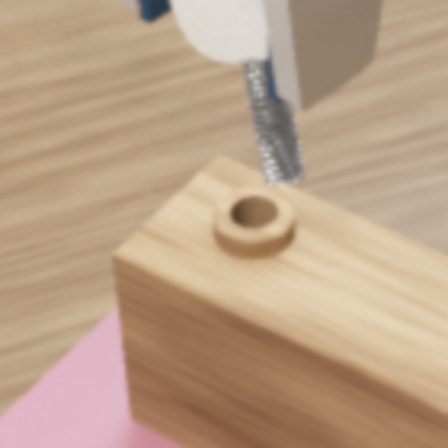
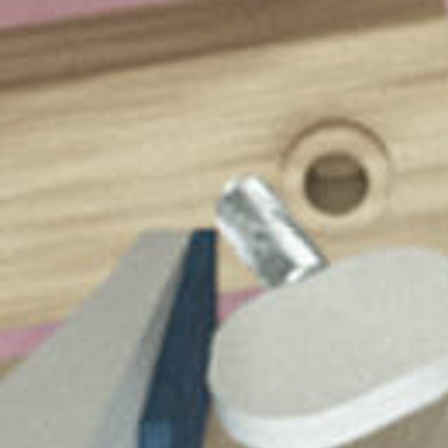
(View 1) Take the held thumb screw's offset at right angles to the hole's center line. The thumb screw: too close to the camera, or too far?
Too close

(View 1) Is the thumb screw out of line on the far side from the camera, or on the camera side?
On the camera side, 8.1 mm.

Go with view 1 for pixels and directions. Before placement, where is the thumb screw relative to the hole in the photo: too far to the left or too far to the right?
It's too far to the right.

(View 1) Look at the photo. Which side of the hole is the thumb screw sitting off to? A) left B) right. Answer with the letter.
B

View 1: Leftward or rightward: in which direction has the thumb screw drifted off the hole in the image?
Rightward

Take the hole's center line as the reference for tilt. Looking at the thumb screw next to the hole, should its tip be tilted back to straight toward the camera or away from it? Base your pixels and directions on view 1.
Its tip should be tilted back away from the camera.

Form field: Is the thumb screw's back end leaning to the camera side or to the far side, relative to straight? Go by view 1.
The back end leans 25° to the far side.

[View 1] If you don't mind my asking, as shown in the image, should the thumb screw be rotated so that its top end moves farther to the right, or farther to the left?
Its top end should move 9° farther to the right.

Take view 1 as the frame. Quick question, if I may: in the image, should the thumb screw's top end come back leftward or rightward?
It should come back 9° rightward.
